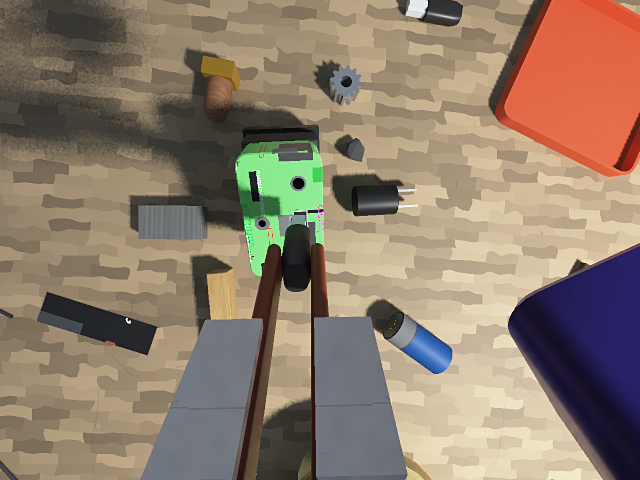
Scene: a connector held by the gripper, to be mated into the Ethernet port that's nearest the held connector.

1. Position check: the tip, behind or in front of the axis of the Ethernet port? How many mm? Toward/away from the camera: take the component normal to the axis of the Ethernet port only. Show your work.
Tip at (299, 224), Ethernet port at (300, 221)
Gap along the axis ≈ 18.5 mm
Pushed straight in, it lands at (298, 210)
Its miss has a component of 10.5 px toward the viewer
Scale that way ≈ 1.57 px/mm
Offset = 10.5 / 1.57 = 6.7 mm
Answer: In front, 6.7 mm

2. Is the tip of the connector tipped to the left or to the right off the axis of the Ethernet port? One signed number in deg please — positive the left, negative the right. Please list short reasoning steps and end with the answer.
Tip at (299, 224)
30 mm back along its center line: (297, 257)
If it were straight, that would be at (301, 254)
The difference has a component of 4.1 px to the left
At about 2.31 px/mm, that's 4.1 / 2.31 = 1.8 mm
Its tail end leans asin(1.8 / 30) = 3° that way, so its tip points to the right
Answer: -3

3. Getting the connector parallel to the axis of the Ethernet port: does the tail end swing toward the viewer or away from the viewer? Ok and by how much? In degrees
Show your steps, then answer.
Tip at (299, 224)
30 mm back along its center line: (297, 257)
If it were straight, that would be at (301, 254)
The difference has a component of 2.8 px away from the viewer
At about 1.97 px/mm, that's 2.8 / 1.97 = 1.4 mm
Its tail end leans asin(1.4 / 30) = 3° that way, so its tip points toward the viewer
Answer: Toward, 3°

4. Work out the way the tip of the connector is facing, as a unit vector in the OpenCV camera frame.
[-0.02, -0.50, 0.87]
